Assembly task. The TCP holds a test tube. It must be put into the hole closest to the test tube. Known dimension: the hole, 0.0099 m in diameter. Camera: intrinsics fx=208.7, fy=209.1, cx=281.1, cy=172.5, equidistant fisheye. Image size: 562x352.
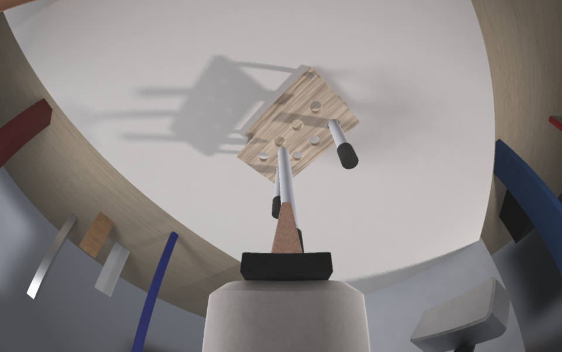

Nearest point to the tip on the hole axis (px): [278, 146]
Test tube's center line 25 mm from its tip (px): [284, 165]
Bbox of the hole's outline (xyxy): [273, 136, 284, 146]
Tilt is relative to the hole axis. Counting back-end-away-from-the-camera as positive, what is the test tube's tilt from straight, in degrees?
2 degrees
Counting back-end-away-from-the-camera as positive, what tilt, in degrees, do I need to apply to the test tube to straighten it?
-2 degrees
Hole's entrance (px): [279, 141]
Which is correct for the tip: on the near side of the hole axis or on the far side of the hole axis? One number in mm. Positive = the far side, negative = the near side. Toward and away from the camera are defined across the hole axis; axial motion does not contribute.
1.0
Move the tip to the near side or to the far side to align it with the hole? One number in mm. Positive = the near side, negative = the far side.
1.0
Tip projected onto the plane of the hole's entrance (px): [282, 143]
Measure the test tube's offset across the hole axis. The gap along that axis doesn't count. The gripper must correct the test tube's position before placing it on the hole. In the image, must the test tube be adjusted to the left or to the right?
To the left
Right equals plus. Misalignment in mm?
3.4 mm
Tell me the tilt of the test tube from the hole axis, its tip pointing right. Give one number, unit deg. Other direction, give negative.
-4
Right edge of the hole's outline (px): [284, 142]
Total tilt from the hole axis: 5 degrees
